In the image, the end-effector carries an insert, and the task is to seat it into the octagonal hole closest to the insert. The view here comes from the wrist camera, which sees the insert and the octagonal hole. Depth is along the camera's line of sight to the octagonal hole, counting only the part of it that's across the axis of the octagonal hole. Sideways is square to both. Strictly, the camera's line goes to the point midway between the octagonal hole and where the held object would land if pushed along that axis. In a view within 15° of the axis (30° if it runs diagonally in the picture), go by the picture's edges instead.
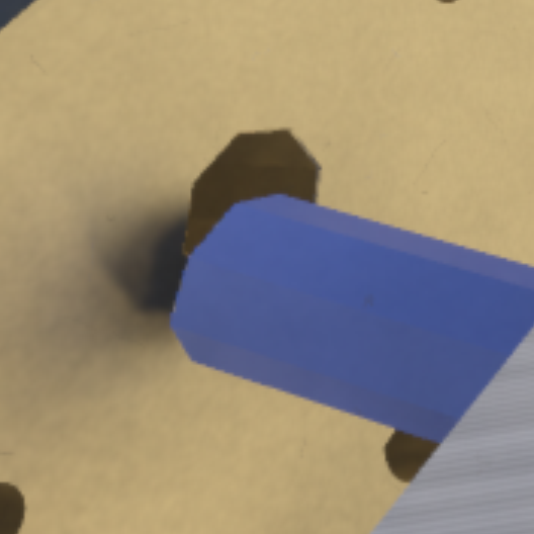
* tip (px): (229,272)
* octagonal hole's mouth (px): (256,206)
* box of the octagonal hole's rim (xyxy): [187, 130, 318, 287]
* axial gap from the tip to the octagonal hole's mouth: 3.5 mm
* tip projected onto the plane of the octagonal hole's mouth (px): (200,269)
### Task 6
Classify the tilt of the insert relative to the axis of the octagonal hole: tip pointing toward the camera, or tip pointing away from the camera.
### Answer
toward
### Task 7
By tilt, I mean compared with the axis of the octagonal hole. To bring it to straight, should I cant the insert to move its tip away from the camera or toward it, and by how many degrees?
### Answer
Tip away from the camera, 14°
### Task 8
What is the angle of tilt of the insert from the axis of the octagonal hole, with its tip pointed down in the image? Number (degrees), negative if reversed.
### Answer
-9
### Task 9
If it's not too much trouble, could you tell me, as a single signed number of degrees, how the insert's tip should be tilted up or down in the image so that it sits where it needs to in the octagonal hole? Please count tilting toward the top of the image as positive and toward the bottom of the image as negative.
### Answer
-9°
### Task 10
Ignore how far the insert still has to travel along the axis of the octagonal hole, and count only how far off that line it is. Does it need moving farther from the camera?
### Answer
Yes.
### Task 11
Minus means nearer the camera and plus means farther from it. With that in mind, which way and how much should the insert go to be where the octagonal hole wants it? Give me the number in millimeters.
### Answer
+3.5 mm
